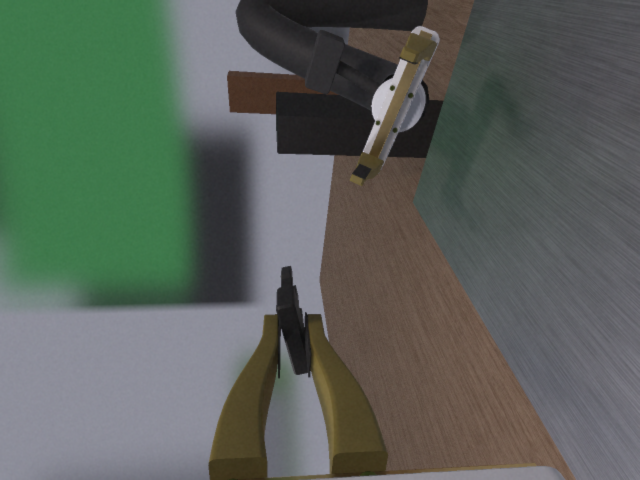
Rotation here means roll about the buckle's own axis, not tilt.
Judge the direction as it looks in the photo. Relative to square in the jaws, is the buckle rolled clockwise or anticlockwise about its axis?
anticlockwise
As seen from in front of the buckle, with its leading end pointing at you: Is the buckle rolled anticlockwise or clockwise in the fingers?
clockwise
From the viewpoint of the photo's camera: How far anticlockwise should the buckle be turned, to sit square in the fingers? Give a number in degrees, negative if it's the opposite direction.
-14
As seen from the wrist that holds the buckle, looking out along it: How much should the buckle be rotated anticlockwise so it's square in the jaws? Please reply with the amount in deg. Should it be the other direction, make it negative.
-14
